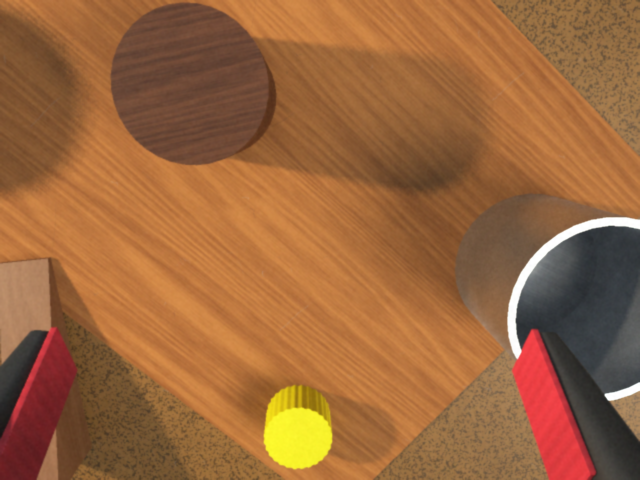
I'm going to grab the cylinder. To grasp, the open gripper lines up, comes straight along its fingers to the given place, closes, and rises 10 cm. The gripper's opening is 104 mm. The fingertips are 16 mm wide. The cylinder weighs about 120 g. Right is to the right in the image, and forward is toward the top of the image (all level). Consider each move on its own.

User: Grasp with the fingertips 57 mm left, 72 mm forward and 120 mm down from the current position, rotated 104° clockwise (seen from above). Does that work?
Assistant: Yes.

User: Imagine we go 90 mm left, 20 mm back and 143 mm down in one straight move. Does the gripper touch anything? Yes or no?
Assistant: No

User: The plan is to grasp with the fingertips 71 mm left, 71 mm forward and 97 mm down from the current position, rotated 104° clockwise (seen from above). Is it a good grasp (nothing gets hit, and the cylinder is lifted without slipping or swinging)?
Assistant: No
